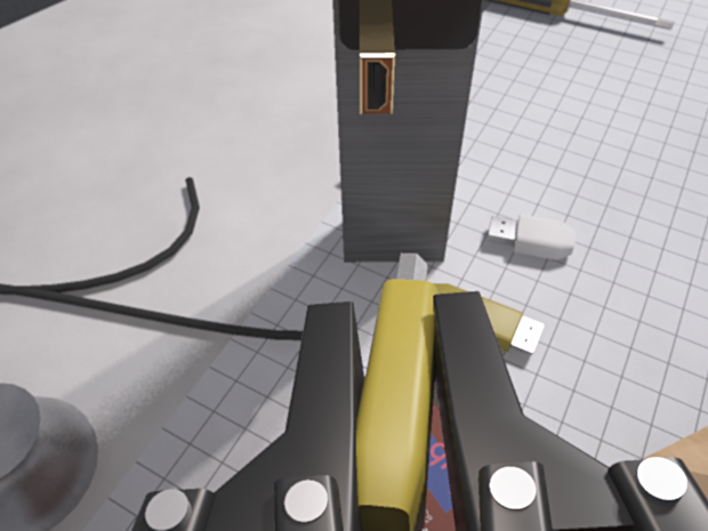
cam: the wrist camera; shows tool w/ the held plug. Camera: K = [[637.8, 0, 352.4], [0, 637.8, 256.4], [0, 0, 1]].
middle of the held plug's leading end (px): (414, 285)
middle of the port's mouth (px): (376, 86)
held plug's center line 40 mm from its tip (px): (390, 478)
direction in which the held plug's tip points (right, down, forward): [0.15, -0.58, 0.80]
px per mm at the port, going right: 4.0
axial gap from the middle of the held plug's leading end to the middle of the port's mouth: 64.7 mm
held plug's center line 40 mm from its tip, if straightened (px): (430, 518)
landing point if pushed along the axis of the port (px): (400, 67)
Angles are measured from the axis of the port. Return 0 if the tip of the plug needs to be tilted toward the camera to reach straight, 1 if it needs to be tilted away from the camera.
0
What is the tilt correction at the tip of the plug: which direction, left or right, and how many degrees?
Left, 7°
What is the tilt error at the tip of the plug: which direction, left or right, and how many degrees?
Right, 7°
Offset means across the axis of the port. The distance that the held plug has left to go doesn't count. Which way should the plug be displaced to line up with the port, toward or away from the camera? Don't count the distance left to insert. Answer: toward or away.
away
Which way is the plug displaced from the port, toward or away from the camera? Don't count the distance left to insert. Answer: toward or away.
toward
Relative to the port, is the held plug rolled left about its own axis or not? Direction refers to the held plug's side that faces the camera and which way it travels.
yes
